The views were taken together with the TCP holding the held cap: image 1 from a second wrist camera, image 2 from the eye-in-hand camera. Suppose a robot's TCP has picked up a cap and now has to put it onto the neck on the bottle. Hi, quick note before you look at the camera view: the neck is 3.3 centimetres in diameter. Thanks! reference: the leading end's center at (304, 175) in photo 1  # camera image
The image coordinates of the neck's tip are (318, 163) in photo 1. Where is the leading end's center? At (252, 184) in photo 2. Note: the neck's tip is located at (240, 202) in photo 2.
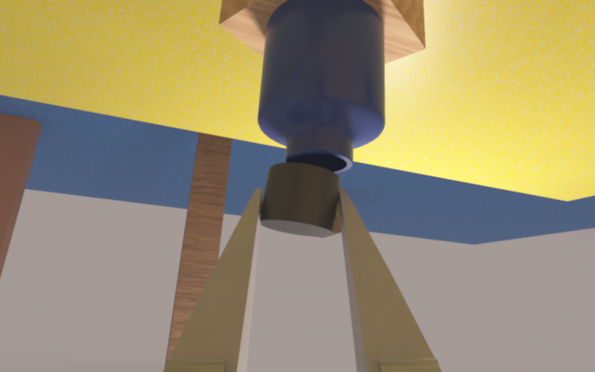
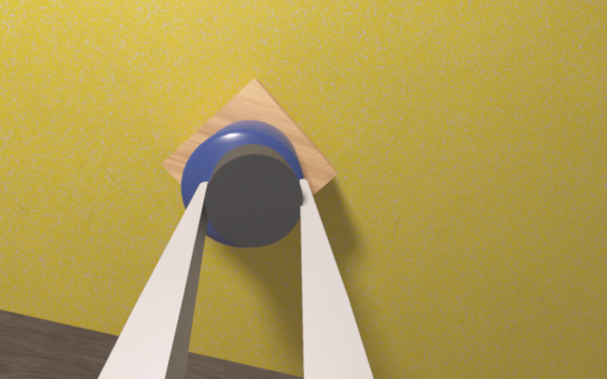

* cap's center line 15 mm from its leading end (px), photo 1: (300, 204)
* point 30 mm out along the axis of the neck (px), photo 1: (316, 225)
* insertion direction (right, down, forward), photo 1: [0.06, -0.96, 0.28]
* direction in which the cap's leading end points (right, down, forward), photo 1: [0.15, -0.95, 0.27]
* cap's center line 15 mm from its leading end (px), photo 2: (254, 193)
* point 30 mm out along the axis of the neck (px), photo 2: (232, 225)
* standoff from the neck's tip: 0.0033 m
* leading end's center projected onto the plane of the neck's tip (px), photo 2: (253, 183)
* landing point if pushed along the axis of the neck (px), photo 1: (304, 169)
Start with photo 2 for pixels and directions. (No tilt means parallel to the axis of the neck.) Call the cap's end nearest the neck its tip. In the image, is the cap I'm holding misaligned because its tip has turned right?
No
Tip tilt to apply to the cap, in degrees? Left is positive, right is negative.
-5°
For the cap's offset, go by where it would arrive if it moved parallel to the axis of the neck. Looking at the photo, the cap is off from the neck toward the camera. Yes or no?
Yes
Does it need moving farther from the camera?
Yes.
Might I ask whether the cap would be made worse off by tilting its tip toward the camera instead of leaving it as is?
No
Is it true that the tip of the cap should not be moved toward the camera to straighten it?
No
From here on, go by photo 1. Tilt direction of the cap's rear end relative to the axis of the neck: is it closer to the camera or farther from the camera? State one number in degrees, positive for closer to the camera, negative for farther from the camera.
0
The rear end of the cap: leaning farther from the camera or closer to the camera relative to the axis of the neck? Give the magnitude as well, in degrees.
0°
